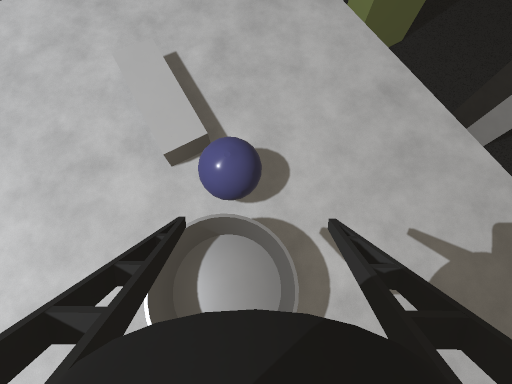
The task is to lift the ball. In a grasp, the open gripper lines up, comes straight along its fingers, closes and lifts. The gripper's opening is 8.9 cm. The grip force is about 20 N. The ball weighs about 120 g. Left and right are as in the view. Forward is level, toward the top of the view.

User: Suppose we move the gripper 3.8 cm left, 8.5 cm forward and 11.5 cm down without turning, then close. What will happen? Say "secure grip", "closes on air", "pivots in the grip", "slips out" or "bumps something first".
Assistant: secure grip

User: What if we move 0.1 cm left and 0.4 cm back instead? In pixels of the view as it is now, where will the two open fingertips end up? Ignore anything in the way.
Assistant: (184, 227) and (327, 229)

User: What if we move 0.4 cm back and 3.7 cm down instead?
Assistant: (197, 238) and (316, 239)
